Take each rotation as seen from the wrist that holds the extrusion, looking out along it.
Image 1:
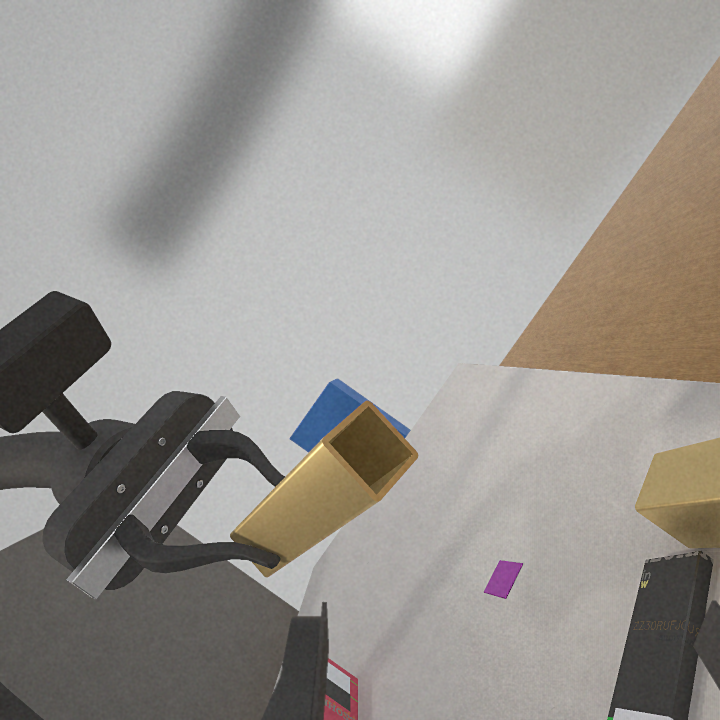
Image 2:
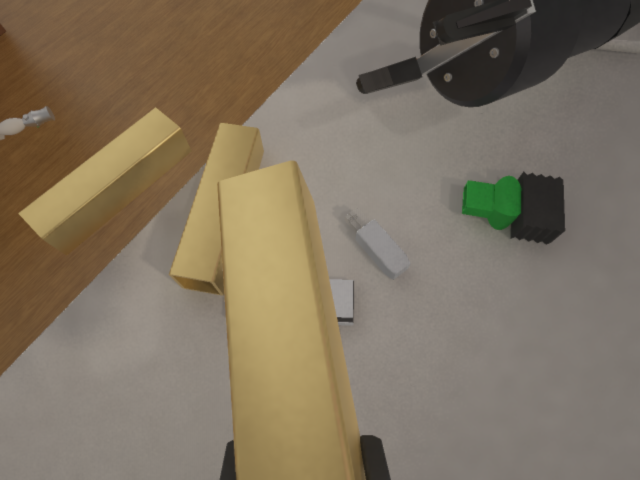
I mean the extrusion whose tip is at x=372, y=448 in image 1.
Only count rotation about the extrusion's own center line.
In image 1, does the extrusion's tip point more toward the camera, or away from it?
toward
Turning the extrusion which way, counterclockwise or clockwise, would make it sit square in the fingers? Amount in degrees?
15° clockwise
